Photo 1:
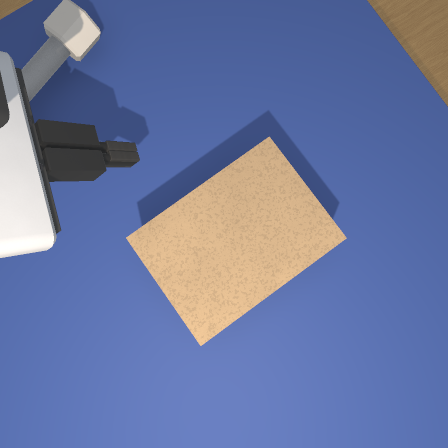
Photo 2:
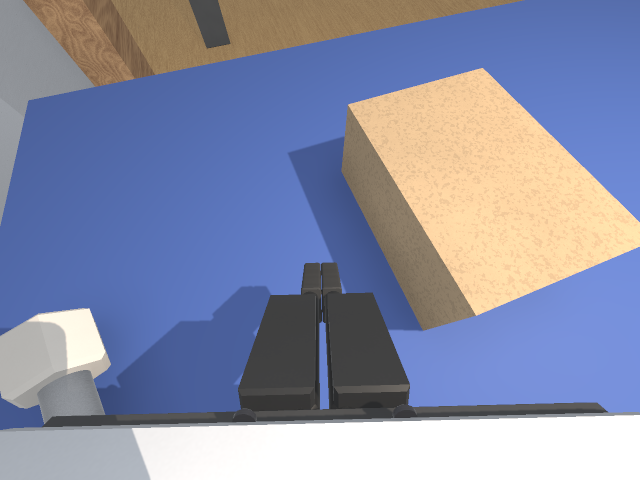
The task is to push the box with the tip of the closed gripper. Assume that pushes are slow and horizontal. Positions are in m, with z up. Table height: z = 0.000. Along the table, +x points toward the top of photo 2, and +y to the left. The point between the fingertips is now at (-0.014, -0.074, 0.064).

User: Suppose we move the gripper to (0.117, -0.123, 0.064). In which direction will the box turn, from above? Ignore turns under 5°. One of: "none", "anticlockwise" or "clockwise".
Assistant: clockwise
